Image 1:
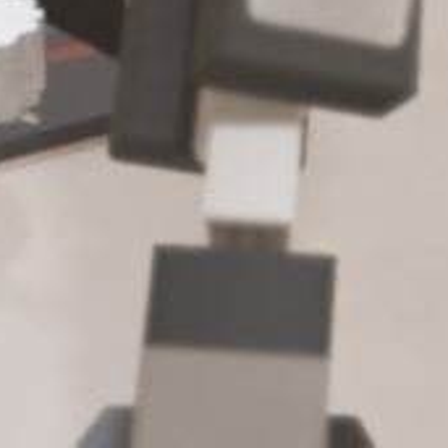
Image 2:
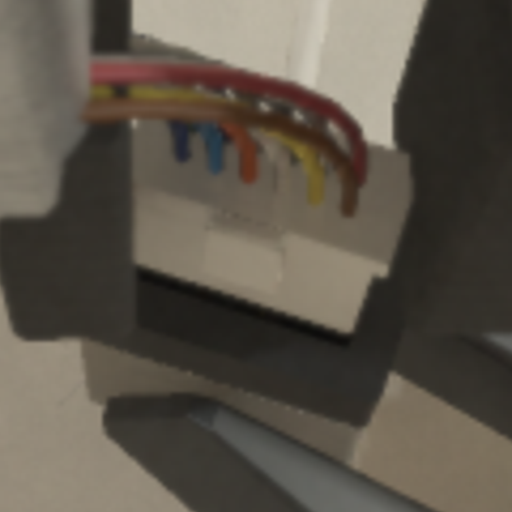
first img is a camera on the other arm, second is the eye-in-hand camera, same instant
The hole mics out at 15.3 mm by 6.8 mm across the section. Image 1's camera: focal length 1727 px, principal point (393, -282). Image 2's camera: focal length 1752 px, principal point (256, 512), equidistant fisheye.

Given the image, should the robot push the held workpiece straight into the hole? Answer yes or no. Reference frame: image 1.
Yes. It's lined up and straight, so push it straight in.
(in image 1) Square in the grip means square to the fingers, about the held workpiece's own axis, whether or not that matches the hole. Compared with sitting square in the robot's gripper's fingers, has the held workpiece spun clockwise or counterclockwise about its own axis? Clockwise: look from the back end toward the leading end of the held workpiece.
Clockwise
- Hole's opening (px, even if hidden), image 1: (247, 281)
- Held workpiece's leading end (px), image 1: (248, 245)
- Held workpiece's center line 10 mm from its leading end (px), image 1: (260, 116)
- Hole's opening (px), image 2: (254, 266)
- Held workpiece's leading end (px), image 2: (255, 254)
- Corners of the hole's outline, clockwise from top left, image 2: (162, 187), (378, 257), (348, 348), (129, 276)
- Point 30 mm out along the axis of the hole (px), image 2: (287, 68)
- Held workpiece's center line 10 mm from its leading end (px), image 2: (265, 197)
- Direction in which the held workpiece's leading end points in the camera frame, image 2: [-0.06, 0.20, 0.98]
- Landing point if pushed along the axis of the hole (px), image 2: (253, 268)
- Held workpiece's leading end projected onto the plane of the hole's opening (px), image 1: (245, 281)
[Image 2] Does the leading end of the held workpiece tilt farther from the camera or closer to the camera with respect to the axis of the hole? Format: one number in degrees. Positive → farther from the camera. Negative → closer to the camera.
-0.1
